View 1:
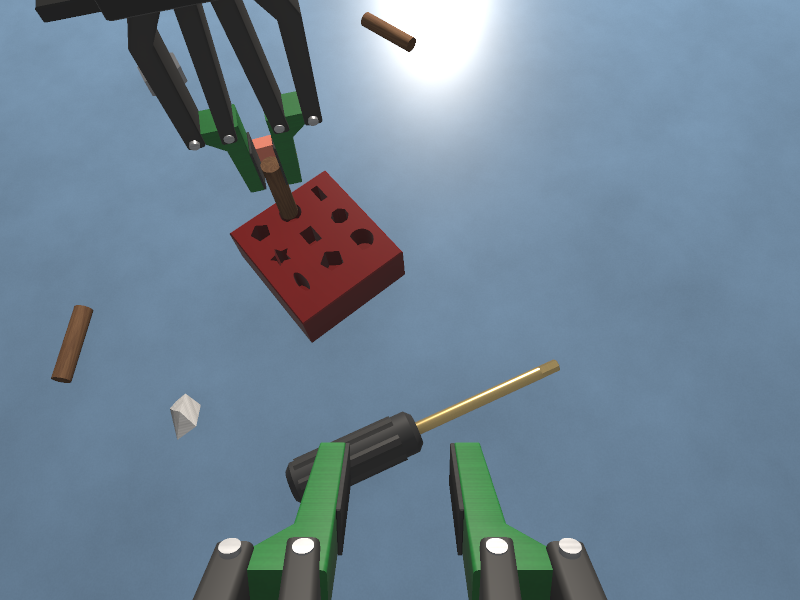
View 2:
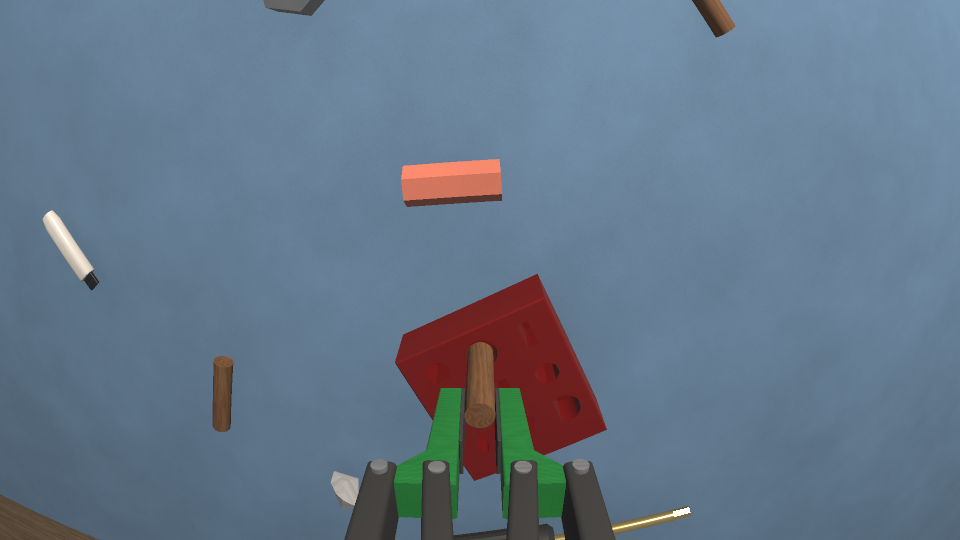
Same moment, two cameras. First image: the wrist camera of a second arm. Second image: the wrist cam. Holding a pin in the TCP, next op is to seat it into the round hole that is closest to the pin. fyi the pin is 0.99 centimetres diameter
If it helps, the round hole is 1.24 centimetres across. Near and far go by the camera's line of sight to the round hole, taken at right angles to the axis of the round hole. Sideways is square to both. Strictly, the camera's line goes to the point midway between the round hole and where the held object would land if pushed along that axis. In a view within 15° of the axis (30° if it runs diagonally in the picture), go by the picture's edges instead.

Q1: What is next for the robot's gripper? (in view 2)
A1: It's lined up and straight, so slide it straight in.
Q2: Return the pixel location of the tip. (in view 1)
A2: x=289, y=211
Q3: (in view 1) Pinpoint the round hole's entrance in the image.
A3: x=290, y=212
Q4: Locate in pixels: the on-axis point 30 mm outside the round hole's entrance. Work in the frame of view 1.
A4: x=277, y=179
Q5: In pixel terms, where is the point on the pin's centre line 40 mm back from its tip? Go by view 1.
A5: x=271, y=166
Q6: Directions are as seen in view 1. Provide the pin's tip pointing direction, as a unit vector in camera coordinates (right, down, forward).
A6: [0.06, 0.43, 0.90]
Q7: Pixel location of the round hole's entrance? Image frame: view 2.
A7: x=481, y=354
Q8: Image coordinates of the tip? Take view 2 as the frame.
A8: x=480, y=353
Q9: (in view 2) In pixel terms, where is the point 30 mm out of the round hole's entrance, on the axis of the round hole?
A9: x=481, y=396
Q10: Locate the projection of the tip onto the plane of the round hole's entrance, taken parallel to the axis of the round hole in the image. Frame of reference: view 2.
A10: x=480, y=353
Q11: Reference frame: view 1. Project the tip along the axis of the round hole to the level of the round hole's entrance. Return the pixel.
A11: x=289, y=212
